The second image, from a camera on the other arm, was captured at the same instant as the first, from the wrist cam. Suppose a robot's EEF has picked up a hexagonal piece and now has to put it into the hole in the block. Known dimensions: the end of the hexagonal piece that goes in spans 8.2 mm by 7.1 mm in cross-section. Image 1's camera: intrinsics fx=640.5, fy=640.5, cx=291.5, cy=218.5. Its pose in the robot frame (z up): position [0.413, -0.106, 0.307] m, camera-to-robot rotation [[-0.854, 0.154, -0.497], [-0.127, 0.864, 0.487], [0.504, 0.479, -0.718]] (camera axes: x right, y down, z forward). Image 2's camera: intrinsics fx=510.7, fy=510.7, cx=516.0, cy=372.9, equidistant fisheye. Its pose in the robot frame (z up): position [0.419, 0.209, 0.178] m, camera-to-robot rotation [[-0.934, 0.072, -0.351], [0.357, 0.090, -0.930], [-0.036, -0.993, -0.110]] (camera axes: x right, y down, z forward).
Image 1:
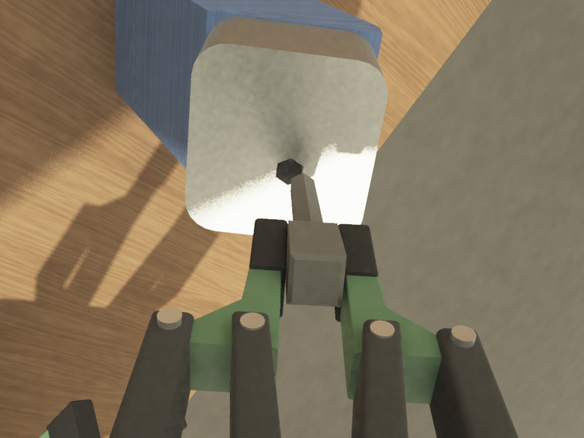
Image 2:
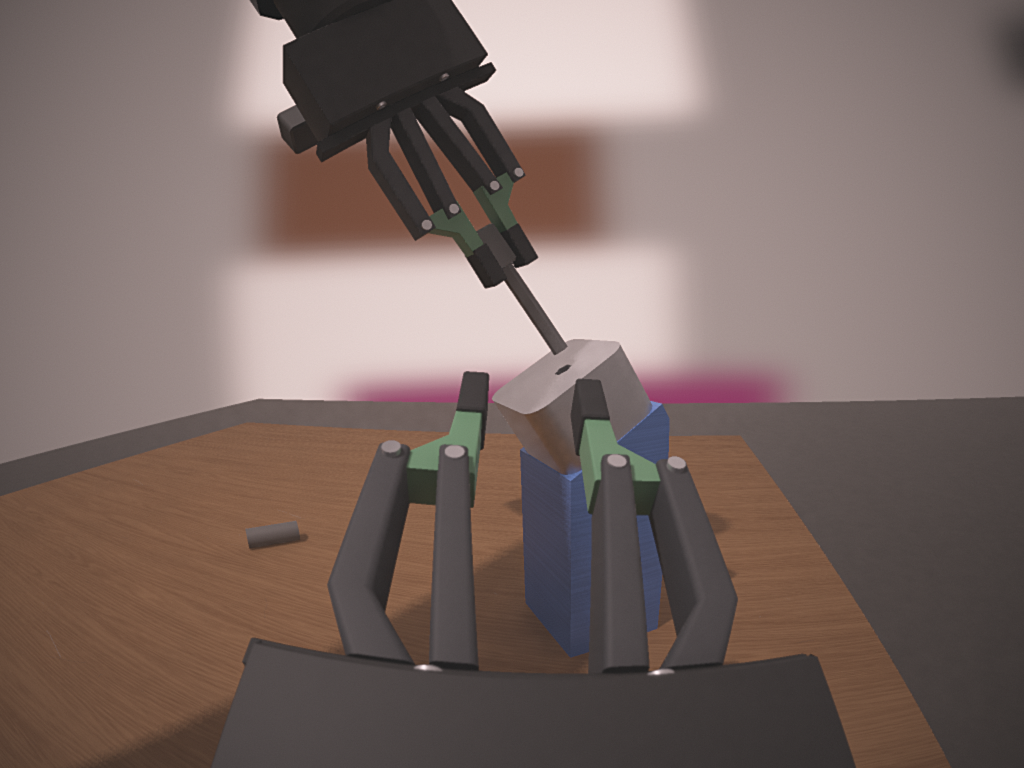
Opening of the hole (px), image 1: (289, 171)
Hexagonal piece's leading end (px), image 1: (302, 185)
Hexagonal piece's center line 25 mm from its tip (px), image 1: (305, 210)
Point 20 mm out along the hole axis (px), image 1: (288, 200)
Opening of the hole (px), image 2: (563, 369)
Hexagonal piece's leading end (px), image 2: (561, 350)
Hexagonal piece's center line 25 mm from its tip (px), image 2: (532, 308)
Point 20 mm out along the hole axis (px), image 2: (543, 336)
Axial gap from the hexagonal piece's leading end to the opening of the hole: 8.5 mm
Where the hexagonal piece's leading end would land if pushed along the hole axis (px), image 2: (569, 364)
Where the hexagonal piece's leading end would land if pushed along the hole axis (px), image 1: (302, 173)

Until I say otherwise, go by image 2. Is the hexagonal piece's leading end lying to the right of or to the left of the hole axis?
Right

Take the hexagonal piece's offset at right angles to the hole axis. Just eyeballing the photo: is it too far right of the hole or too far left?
It's too far right.

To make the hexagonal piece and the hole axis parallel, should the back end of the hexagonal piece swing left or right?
Right

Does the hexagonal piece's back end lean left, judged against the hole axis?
Yes

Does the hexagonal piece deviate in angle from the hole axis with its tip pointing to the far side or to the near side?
Near side

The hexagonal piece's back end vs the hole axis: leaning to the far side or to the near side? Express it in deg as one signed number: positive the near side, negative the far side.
-10

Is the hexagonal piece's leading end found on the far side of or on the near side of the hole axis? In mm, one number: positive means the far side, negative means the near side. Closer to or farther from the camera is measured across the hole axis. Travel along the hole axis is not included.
1.3

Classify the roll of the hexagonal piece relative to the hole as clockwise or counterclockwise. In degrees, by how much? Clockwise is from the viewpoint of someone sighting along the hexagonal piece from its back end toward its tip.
Counterclockwise, 3°

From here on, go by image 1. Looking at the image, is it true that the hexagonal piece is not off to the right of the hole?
No

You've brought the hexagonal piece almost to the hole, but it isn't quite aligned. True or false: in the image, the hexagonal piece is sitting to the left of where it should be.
False

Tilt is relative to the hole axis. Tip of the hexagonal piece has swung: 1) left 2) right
1

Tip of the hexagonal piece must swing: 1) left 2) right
2

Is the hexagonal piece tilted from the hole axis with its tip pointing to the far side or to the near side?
Far side

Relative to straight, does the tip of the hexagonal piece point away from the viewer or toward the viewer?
away
